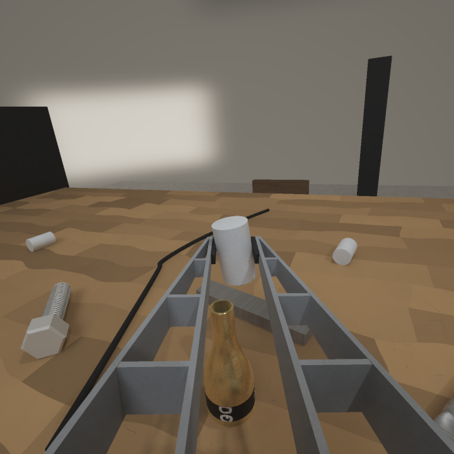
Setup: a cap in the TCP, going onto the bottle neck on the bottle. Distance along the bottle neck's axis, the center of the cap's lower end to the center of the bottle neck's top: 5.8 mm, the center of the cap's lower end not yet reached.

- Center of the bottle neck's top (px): [221, 306]
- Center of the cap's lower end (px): [239, 276]
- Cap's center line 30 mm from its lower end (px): [229, 224]
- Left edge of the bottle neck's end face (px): [209, 307]
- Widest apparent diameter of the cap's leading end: 34 px
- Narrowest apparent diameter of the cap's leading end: 17 px
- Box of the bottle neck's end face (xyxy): [209, 299, 233, 313]
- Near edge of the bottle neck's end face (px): [221, 313]
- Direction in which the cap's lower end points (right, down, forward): [0.18, 0.92, 0.35]
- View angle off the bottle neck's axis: 54°
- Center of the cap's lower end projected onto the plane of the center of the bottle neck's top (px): [240, 285]
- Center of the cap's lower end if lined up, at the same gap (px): [220, 296]
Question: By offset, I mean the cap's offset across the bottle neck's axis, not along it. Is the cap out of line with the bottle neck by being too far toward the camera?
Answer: No
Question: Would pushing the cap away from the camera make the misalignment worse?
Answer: Yes
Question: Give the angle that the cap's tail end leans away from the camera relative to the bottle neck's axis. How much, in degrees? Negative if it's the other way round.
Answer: 0
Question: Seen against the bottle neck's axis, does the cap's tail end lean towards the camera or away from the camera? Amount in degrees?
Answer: 0°
